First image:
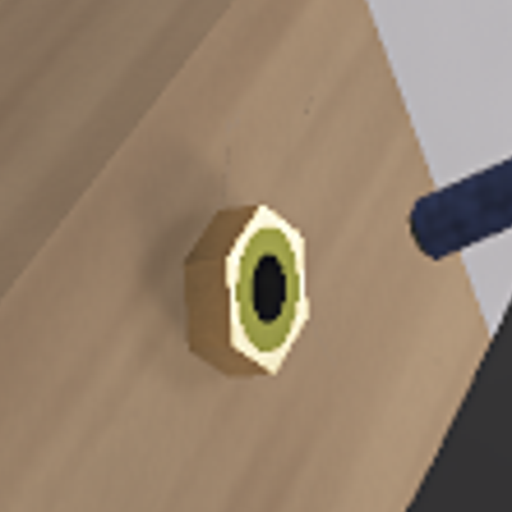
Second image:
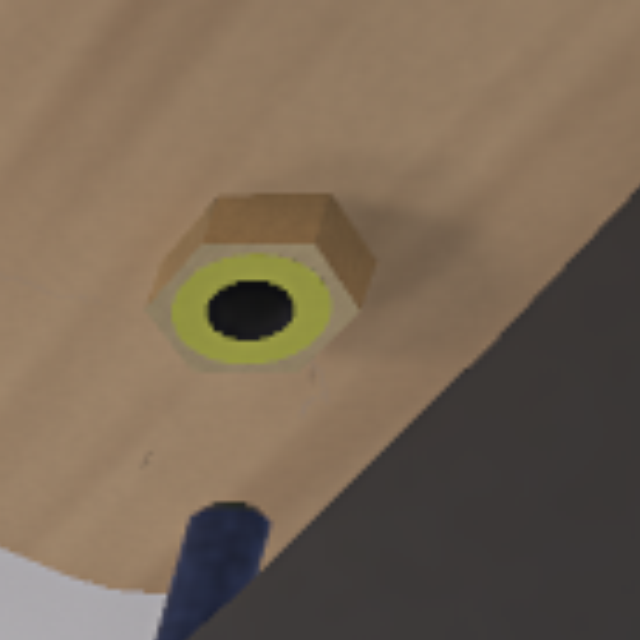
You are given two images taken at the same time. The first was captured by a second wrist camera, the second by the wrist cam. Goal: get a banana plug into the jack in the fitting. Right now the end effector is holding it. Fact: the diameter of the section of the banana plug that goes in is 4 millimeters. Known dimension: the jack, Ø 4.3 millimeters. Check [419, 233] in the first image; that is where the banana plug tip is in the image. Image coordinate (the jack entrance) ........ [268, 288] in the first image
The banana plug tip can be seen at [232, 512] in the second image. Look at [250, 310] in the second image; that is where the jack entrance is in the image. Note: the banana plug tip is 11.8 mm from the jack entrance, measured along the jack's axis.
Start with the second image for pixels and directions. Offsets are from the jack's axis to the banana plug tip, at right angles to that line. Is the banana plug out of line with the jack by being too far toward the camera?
No
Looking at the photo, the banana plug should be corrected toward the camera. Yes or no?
Yes
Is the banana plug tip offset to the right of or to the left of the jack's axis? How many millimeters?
right, 2 mm
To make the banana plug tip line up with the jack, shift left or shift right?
left
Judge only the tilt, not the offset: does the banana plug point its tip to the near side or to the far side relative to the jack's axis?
near side
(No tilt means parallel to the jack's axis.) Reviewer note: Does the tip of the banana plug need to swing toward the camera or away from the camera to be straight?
The tip needs to swing 17° away from the camera.
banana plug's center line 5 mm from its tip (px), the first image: [490, 201]
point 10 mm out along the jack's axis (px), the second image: [197, 462]
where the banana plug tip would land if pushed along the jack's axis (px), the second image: [294, 332]
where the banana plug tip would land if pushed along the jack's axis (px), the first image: [255, 252]
